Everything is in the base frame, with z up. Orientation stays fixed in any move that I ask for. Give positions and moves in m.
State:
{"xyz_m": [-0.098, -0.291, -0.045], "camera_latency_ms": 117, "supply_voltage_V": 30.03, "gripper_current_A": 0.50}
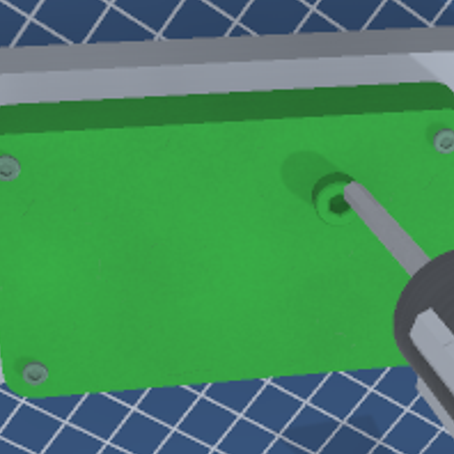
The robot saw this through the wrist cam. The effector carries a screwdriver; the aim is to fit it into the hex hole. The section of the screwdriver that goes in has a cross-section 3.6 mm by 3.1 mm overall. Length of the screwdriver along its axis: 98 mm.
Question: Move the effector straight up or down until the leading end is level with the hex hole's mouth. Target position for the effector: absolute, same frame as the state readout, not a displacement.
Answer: [-0.098, -0.291, -0.054]
